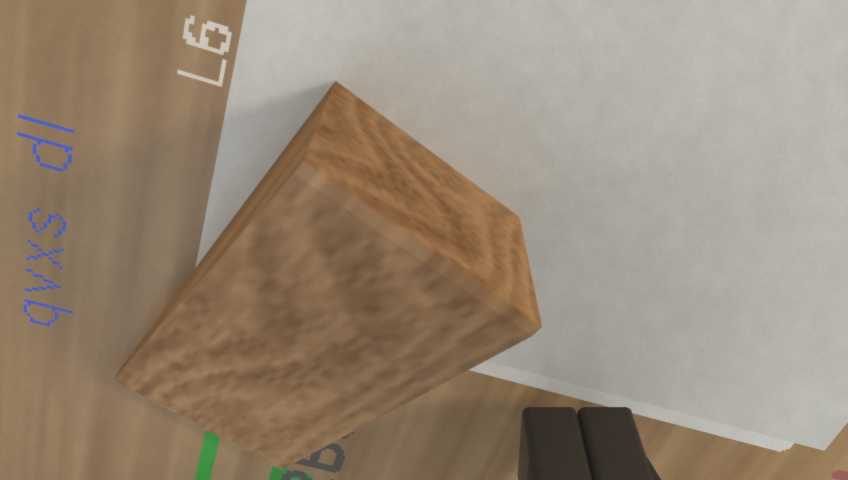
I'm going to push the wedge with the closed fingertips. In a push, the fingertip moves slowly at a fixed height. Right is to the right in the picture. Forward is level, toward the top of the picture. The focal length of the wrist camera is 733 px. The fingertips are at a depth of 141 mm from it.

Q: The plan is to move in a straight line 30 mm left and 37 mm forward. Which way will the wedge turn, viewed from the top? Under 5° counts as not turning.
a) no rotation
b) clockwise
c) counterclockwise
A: c

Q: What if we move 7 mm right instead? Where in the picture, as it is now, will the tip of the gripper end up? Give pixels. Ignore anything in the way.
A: (610, 444)
